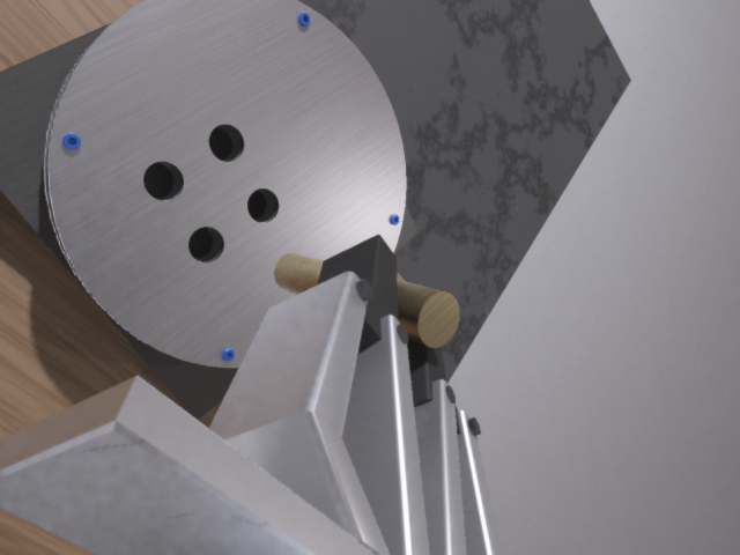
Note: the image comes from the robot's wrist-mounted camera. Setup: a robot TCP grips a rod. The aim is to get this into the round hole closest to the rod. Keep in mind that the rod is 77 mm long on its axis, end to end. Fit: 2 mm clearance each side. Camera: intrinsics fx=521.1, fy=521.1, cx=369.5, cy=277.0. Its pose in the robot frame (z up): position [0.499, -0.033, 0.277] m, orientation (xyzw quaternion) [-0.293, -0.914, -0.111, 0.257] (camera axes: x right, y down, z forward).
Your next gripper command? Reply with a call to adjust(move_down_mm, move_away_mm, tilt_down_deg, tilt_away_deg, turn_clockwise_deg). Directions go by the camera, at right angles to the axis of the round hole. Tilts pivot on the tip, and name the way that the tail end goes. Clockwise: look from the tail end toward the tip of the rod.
adjust(0.1, -0.1, 0, 0, 0)

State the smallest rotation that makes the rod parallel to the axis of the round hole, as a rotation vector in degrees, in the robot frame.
[0, 0, 0]

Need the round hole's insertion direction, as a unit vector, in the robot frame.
[0.00, -0.14, -0.99]

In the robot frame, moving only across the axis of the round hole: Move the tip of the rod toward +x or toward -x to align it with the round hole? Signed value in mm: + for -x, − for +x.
0

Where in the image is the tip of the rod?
(291, 272)

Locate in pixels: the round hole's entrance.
(206, 244)

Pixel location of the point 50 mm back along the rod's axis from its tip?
(374, 298)

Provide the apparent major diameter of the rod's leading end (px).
39 px

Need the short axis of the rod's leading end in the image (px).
34 px

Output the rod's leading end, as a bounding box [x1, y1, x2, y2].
[274, 252, 308, 291]

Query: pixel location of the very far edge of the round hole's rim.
(223, 250)

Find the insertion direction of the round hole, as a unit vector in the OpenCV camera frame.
[-0.60, -0.16, 0.79]

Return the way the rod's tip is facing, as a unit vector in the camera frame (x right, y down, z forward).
[-0.60, -0.16, 0.79]

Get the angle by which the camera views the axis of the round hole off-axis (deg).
20°

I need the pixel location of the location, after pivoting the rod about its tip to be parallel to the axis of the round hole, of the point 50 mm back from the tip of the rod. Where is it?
(374, 298)

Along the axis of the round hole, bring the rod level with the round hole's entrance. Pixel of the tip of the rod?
(206, 244)

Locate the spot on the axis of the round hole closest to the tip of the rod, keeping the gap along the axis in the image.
(291, 272)

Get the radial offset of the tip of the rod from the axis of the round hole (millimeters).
0 mm
